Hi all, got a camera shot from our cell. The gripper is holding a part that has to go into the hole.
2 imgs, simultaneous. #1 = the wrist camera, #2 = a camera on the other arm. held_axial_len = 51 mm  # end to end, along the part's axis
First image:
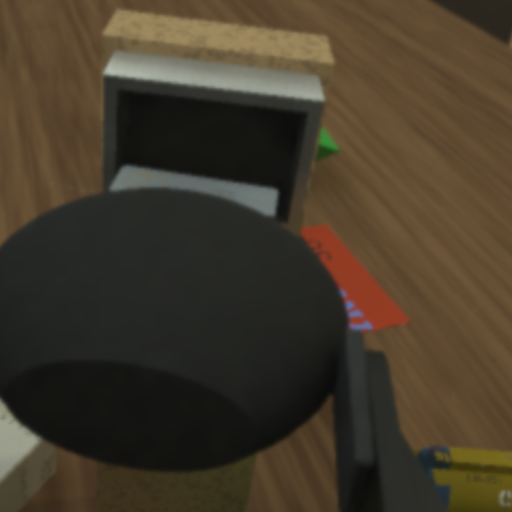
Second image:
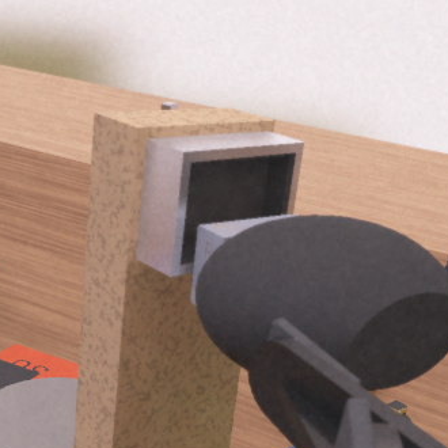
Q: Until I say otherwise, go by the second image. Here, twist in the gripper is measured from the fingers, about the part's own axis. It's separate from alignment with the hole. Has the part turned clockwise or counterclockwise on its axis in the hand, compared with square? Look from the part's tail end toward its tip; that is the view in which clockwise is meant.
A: Clockwise

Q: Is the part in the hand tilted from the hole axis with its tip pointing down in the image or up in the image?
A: Up

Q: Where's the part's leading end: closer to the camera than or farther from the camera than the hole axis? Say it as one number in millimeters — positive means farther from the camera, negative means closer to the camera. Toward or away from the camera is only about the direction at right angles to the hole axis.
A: 3.6

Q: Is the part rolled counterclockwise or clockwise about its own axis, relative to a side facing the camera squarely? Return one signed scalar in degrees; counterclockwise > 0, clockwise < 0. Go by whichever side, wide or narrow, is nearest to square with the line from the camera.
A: 27

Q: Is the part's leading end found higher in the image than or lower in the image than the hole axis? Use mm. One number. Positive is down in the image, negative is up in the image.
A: 10.4

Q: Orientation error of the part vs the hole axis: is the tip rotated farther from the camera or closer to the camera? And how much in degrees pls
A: Farther, 6 deg

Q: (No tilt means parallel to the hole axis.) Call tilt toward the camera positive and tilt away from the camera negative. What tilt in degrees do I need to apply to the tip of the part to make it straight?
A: +6°

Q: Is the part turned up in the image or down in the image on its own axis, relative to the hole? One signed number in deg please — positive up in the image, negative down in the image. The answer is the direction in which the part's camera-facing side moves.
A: 0
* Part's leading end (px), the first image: (197, 217)
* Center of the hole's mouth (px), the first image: (207, 160)
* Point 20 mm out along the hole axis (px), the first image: (200, 216)
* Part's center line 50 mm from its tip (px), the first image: (132, 411)
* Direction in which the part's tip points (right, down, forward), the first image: [0.11, -0.52, 0.85]
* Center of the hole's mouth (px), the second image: (240, 206)
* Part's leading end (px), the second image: (241, 255)
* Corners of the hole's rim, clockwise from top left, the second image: (193, 166), (292, 156), (280, 241), (183, 260)
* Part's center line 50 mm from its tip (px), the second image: (402, 338)
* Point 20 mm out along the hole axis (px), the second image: (303, 231)
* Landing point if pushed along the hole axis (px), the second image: (232, 251)
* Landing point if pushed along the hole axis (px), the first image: (198, 209)
